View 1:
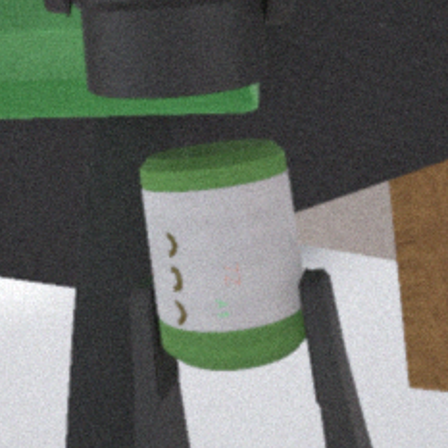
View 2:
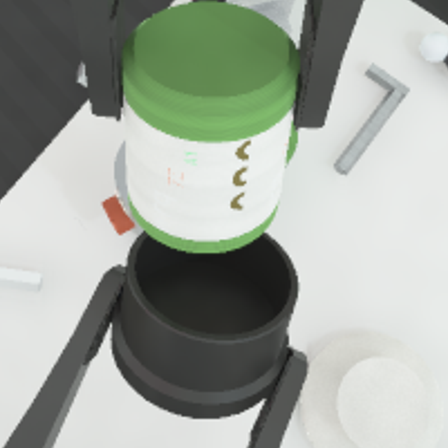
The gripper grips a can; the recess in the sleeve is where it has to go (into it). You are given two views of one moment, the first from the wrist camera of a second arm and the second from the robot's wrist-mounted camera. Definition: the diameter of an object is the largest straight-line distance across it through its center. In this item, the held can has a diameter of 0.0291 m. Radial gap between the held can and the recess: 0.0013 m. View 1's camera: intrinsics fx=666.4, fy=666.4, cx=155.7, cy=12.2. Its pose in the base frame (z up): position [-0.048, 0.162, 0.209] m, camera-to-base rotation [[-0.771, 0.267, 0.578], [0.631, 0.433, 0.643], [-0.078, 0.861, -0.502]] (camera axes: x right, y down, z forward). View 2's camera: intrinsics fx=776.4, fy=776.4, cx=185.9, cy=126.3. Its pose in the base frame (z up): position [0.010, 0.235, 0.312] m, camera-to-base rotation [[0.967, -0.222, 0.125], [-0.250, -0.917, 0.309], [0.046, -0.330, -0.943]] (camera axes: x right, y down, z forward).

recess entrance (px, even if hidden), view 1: (176, 82)
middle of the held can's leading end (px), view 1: (209, 149)
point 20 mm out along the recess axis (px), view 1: (184, 182)
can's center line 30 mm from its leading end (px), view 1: (231, 302)
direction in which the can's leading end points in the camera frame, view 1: [-0.14, -0.98, 0.11]
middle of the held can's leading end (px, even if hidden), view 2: (202, 199)
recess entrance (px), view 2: (213, 270)
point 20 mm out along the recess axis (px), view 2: (229, 196)
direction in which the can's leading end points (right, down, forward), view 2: [-0.02, 0.72, 0.69]
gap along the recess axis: 14.5 mm
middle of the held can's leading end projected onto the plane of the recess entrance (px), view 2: (192, 251)
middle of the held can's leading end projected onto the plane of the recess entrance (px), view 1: (204, 77)
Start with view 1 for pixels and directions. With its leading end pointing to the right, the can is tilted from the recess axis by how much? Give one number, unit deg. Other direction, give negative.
-3
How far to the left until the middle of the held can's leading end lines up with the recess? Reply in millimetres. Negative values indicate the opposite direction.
5.5
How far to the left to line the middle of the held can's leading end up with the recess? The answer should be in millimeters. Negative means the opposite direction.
5.5
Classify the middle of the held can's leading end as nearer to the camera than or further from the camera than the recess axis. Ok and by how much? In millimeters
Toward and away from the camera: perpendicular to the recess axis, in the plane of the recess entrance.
further, 3.1 mm
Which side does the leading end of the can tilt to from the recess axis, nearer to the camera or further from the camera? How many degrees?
further, 9°
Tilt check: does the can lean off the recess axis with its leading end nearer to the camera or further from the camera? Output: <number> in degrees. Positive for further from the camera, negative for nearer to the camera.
9
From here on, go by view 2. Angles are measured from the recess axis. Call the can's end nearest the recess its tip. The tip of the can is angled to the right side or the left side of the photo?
It is angled to the right side.
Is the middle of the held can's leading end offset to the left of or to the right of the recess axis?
left
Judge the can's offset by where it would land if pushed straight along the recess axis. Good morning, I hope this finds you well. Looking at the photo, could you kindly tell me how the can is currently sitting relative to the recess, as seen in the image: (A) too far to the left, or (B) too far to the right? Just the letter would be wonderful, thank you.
A
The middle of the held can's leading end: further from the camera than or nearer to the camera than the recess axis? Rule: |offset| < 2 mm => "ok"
further
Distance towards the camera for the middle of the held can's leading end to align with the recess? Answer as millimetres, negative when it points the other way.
4.0
